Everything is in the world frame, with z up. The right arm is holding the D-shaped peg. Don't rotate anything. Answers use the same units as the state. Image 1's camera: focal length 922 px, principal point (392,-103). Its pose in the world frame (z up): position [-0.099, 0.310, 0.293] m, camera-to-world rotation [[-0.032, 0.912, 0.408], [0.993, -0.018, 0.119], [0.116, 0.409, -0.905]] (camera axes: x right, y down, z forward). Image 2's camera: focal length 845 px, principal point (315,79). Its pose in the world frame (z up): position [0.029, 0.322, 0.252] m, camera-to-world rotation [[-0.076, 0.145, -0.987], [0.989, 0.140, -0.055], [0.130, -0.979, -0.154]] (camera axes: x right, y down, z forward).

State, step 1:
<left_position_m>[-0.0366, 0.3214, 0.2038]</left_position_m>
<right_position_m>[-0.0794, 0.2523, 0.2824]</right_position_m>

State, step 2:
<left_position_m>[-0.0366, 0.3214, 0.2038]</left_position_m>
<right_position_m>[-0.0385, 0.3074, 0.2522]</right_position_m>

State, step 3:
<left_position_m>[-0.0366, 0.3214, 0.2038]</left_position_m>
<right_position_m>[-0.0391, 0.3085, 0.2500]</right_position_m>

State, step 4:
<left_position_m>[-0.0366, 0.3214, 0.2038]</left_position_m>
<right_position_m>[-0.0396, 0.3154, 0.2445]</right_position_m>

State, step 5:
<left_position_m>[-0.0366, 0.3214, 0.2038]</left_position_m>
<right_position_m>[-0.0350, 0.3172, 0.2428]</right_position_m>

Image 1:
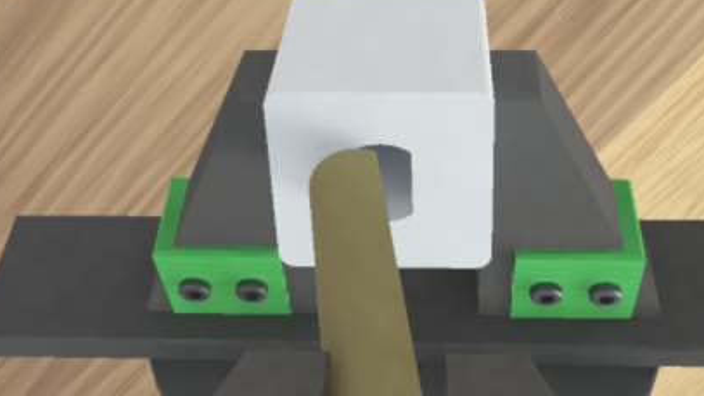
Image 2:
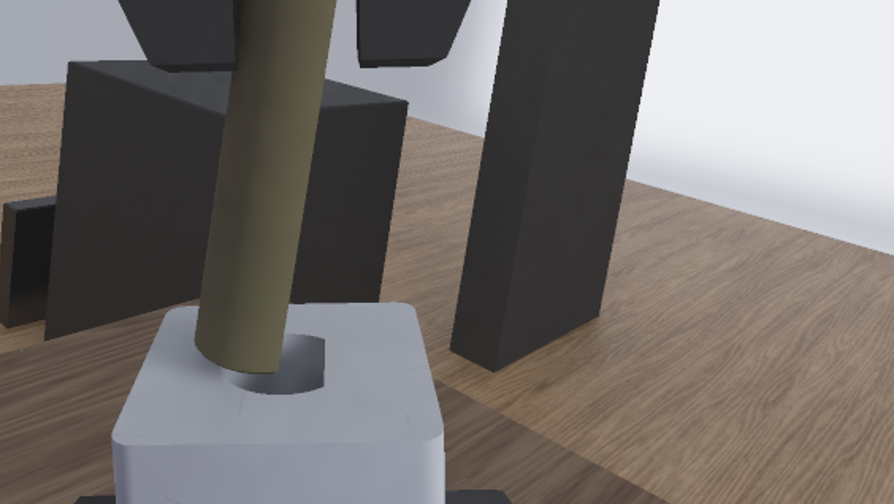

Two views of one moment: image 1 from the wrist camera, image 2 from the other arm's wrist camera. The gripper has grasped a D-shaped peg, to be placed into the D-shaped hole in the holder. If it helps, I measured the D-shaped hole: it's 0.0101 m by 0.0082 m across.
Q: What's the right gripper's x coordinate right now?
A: -0.0350
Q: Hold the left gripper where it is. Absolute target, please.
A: [-0.0366, 0.3214, 0.2038]
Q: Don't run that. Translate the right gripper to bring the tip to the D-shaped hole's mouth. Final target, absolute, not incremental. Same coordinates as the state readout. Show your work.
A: Now at [-0.0350, 0.3172, 0.2428]
Move by [0.0008, 0.0030, -0.0003]
x: -0.0350 + 0.0008 = -0.0342
y: 0.3172 + 0.0030 = 0.3202
z: 0.2428 - 0.0003 = 0.2425
Answer: [-0.0342, 0.3202, 0.2425]
